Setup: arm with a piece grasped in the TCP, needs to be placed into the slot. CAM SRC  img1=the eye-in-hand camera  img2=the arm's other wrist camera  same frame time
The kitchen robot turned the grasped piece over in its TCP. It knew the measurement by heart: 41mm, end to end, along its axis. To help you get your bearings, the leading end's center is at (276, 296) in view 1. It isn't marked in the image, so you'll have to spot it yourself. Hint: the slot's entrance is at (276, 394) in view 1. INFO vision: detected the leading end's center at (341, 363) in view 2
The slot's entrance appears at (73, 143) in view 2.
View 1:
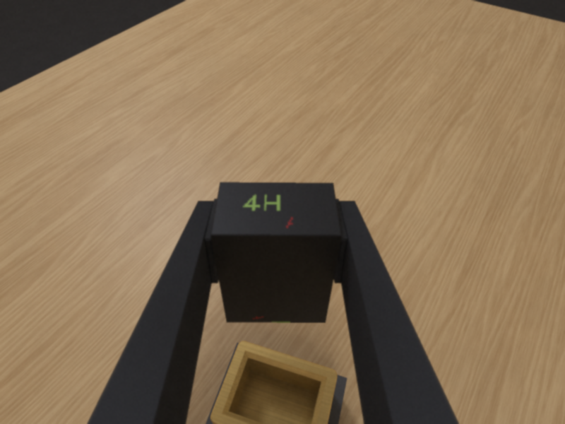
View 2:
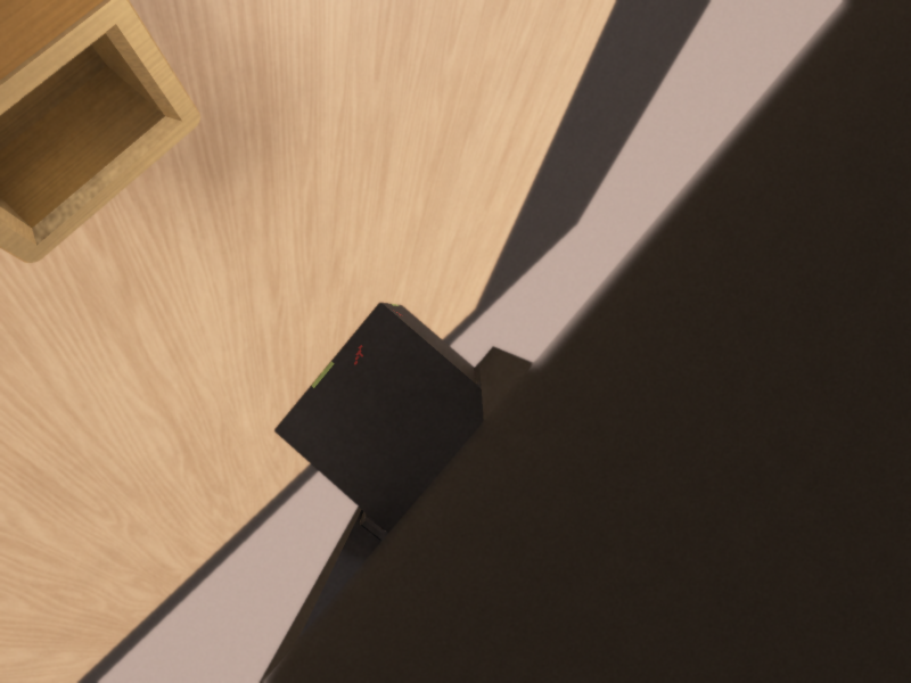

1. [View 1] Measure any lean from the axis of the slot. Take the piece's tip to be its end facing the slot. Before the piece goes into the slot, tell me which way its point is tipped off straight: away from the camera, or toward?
Toward
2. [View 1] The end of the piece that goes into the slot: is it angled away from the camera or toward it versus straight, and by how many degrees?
Toward the camera, 6°
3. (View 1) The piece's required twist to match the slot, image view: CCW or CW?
CW
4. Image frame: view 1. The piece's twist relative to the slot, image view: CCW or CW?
CCW
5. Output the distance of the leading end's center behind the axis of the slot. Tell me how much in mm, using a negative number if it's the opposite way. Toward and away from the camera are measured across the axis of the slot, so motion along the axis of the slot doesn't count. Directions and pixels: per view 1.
15.5
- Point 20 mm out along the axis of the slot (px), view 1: (275, 382)
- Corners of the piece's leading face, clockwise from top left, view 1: (232, 272), (320, 272), (325, 323), (226, 323)
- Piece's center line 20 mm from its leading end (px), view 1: (276, 258)
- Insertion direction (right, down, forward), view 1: [0.00, 0.63, 0.78]
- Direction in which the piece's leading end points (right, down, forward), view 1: [-0.01, 0.71, 0.71]
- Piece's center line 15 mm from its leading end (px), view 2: (399, 413)
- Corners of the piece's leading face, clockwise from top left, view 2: (379, 301), (401, 304), (309, 414), (272, 430)
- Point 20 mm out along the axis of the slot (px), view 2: (143, 208)
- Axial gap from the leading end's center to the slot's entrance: 62.3 mm
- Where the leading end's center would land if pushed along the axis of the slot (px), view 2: (130, 170)
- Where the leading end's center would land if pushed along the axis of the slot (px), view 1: (277, 358)
